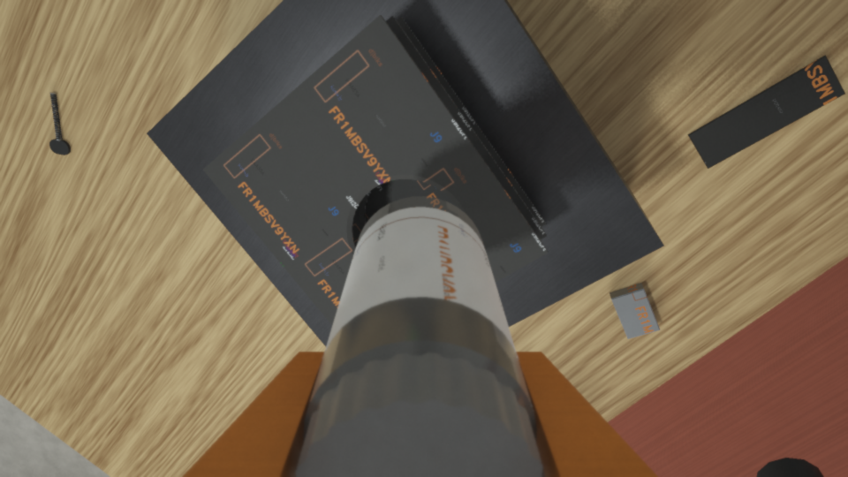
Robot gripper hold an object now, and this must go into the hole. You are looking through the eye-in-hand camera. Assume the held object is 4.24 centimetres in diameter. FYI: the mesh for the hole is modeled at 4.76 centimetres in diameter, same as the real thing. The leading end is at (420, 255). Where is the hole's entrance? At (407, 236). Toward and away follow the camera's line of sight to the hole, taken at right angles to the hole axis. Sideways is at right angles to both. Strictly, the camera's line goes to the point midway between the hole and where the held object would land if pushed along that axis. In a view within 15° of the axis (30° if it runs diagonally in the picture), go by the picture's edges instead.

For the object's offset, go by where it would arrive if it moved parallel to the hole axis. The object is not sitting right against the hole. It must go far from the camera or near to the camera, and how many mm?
Far from the camera, by 12 mm.
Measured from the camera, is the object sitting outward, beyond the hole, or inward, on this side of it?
Inward
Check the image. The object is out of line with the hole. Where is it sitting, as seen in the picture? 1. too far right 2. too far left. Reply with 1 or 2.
1
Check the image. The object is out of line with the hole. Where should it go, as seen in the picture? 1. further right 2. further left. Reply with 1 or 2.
2
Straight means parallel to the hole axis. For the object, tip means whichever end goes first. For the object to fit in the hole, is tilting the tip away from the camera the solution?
No
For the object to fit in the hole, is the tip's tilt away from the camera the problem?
Yes
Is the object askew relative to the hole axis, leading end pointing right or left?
Left
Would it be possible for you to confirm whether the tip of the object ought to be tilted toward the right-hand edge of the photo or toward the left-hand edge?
It ought to be tilted toward the right-hand edge.
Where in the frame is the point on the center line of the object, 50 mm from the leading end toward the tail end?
(420, 335)
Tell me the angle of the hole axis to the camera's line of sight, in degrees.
25 degrees
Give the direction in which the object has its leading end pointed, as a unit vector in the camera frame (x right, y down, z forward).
[0.00, -0.35, 0.94]
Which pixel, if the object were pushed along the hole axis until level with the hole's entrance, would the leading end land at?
(436, 221)
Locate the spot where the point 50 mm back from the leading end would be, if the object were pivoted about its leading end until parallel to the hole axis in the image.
(380, 335)
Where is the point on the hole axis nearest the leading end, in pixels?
(386, 272)
